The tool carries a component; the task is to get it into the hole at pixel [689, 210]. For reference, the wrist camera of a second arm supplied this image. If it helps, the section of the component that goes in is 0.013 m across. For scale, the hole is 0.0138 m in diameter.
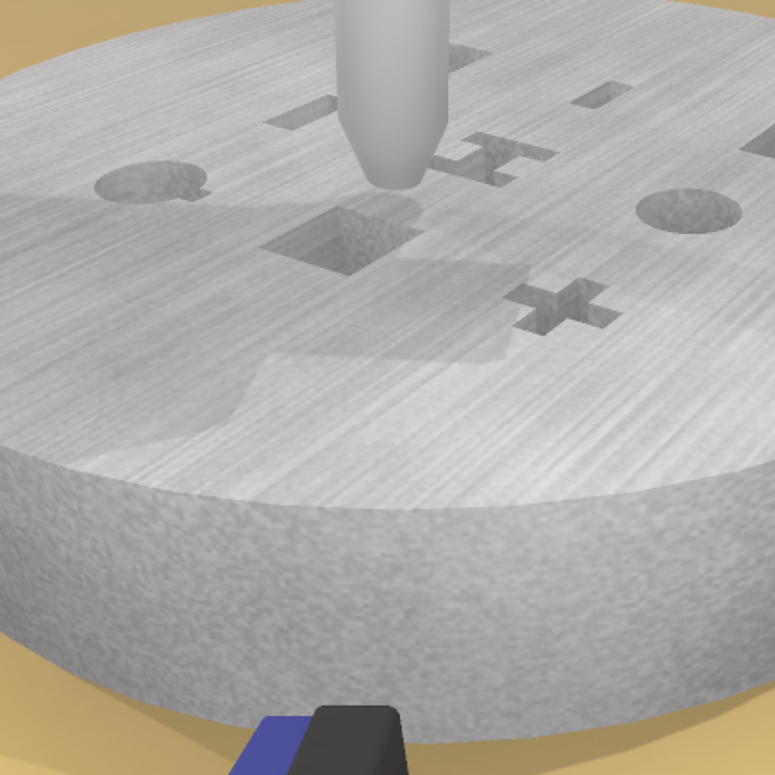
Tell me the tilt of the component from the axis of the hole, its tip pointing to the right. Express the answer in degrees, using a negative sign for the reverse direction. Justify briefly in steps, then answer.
Tip at x=393, y=178
20 mm back along its center line: x=392, y=18
If it were straight, that would be at x=374, y=15
The difference has a component of 18.6 px to the right
At about 8.84 px/mm, that's 18.6 / 8.84 = 2.1 mm
Its back end leans asin(2.1 / 20) = 6° that way, so its tip points to the left
=> -6

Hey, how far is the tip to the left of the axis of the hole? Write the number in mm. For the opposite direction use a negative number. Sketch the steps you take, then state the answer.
Tip at x=393, y=178, hole at x=689, y=210
Gap along the axis ≈ 3.7 mm
Pushed straight in, it lands at x=397, y=205
Its miss has a component of 291.4 px to the left
Scale that way ≈ 7.89 px/mm
Offset = 291.4 / 7.89 = 36.9 mm
=> 36.9
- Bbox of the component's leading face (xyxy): [366, 166, 421, 189]
